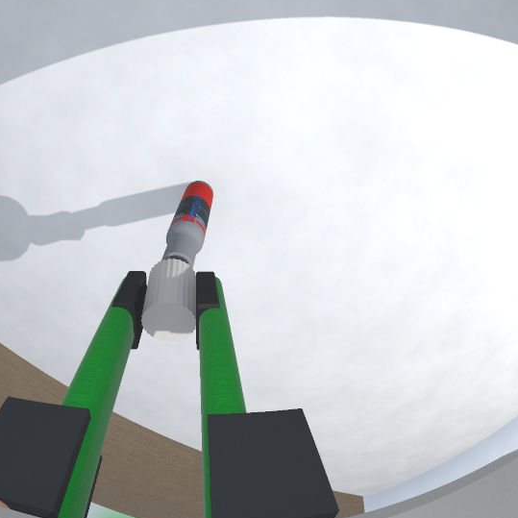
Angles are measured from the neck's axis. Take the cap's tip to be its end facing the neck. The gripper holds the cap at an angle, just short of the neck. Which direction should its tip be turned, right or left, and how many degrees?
Right, 7 degrees
